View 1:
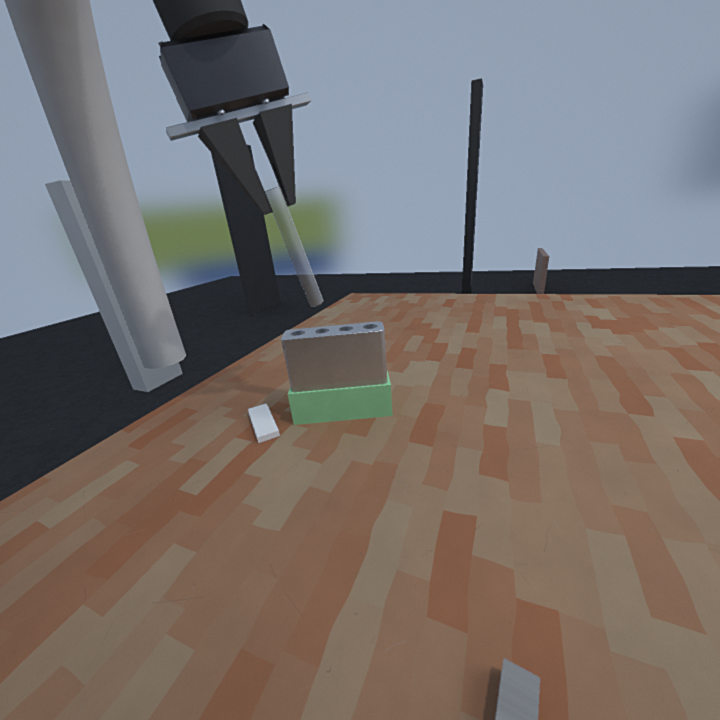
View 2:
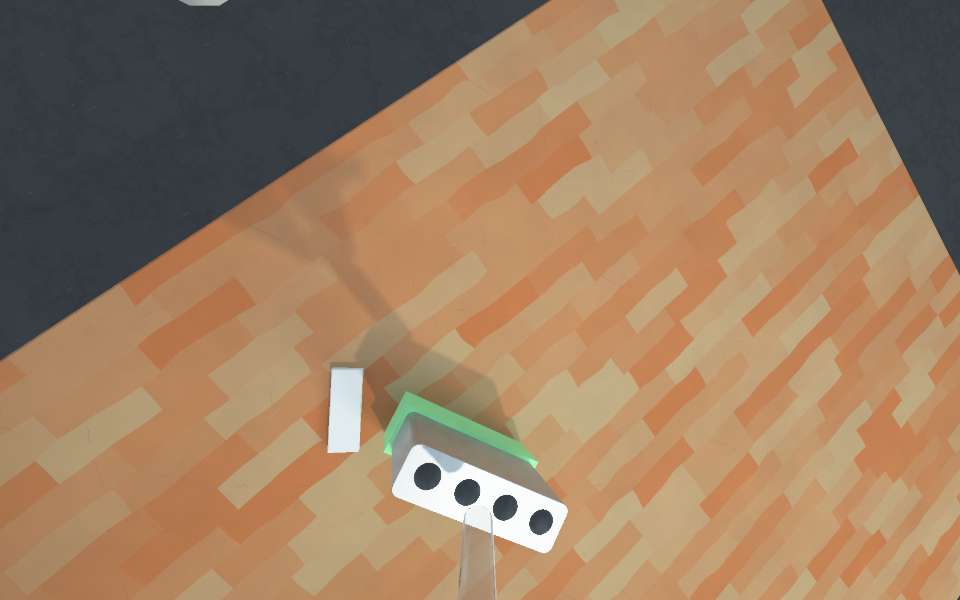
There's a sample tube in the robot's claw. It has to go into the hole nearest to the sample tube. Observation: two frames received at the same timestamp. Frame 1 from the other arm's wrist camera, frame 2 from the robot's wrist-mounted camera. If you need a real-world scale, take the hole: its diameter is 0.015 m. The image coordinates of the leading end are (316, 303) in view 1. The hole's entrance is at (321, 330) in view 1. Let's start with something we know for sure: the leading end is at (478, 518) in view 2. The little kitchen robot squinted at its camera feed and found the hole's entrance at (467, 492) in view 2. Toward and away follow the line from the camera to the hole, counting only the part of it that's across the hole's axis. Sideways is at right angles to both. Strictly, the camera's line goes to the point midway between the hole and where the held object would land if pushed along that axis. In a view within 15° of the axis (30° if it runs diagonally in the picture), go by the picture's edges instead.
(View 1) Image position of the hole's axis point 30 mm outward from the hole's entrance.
(317, 301)
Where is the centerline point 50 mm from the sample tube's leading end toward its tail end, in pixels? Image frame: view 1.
(297, 253)
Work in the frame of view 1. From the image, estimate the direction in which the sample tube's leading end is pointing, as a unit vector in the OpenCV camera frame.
[0.29, 0.82, 0.48]
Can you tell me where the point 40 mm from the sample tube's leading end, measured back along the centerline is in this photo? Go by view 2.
(476, 581)
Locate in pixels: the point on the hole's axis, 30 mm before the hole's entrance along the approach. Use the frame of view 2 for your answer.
(480, 524)
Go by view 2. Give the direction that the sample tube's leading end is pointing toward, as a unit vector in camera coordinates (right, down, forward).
[0.00, 0.00, 1.00]
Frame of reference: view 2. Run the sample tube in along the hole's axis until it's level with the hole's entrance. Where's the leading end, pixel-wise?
(466, 489)
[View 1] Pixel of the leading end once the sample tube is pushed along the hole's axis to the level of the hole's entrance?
(320, 330)
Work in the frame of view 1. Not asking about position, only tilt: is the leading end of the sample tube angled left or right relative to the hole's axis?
Right
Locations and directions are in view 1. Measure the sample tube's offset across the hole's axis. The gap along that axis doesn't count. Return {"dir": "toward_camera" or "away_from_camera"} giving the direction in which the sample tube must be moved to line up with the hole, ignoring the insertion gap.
{"dir": "toward_camera"}
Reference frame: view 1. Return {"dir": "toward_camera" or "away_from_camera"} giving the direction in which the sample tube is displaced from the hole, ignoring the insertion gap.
{"dir": "away_from_camera"}
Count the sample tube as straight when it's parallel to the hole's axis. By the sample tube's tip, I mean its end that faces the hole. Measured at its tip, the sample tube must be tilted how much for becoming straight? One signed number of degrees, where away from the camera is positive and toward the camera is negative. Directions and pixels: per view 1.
-4°
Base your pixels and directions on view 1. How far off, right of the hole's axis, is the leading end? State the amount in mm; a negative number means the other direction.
-1.0
